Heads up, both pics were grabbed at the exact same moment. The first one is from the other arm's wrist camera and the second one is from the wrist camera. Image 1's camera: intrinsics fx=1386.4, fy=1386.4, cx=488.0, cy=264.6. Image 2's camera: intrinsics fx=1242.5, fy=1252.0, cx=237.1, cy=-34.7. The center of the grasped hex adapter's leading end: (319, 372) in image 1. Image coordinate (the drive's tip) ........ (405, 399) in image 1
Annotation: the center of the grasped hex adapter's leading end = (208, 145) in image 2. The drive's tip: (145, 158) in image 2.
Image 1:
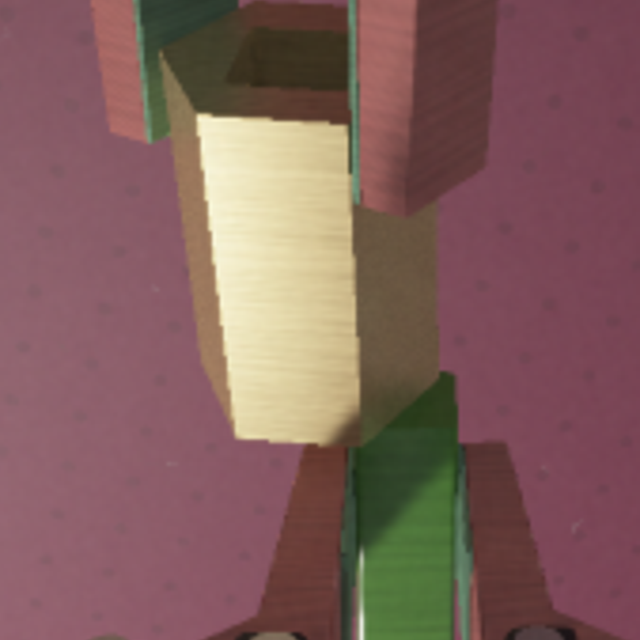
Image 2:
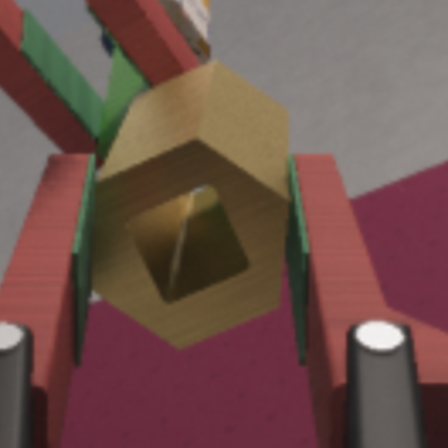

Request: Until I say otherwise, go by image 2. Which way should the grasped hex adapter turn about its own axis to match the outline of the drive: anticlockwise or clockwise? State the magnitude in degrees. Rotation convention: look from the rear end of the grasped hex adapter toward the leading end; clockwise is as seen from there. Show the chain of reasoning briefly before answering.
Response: Across its leading end, its midline runs from (134, 178) to (284, 112)
Matched to the drive, that would run from (139, 188) to (278, 102)
So it's rolled about 8° clockwise
=> anticlockwise, 8°
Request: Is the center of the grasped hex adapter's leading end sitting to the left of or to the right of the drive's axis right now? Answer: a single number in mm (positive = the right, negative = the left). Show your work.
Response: Leading end at (208, 145), drive at (145, 158)
Gap along the axis ≈ 2.1 mm
Pushed straight on, it lands at (208, 140)
Its miss has a component of 62.1 px to the right
Scale that way ≈ 5.84 px/mm
Offset = 62.1 / 5.84 = 10.6 mm
=> 10.6
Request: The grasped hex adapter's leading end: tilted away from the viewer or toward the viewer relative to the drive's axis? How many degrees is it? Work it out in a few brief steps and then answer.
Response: Leading end at (208, 145)
30 mm back along its center line: (195, 208)
If it were straight, that would be at (210, 233)
The difference has a component of 24.2 px toward the viewer
At about 6.2 px/mm, that's 24.2 / 6.2 = 3.9 mm
Its rear end leans asin(3.9 / 30) = 7° that way, so its leading end points away from the viewer
=> away, 7°
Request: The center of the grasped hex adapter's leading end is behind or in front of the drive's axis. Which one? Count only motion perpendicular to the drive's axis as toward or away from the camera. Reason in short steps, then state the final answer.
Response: Image 2: leading end at (208, 145), drive at (145, 158)
Image 1: leading end at (319, 372), drive at (405, 399)
Let g be the gap along the axis, d the offset away from image 2's camera, and s the offset to the right in image 2
s ≈ 10.6 mm
In image 2 it looks -2.9 mm out along the axis: 0.43 g + 0.9 d - 0.05 s = -2.9
In image 1 it looks 3.5 mm out along the axis: 0.83 g + 0.45 d + 0.32 s = 3.5
Solving: g = 2.1 mm, d = -3.6 mm
=> in front
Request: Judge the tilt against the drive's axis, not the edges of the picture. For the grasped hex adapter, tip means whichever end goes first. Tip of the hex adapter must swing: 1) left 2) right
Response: 1
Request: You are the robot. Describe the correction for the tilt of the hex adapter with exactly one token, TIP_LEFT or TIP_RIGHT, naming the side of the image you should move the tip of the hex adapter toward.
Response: TIP_LEFT
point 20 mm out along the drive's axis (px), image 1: (405, 257)
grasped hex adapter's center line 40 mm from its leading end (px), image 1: (300, 91)
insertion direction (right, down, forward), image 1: [-0.03, 0.88, 0.47]
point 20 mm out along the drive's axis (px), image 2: (140, 214)
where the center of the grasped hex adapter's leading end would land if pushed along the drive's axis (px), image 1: (319, 386)
